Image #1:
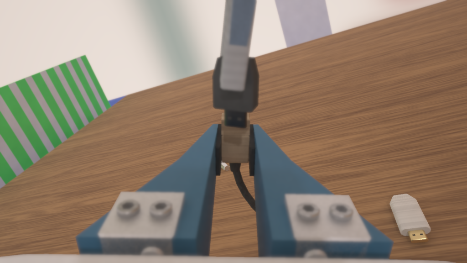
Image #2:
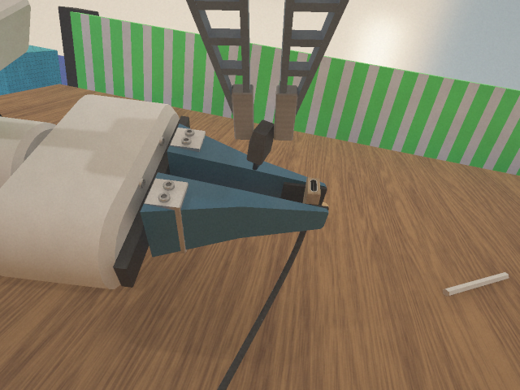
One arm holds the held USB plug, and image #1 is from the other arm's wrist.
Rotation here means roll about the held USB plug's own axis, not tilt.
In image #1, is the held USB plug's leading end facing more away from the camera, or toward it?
away
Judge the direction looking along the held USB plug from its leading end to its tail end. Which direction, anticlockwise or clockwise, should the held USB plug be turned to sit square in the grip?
clockwise
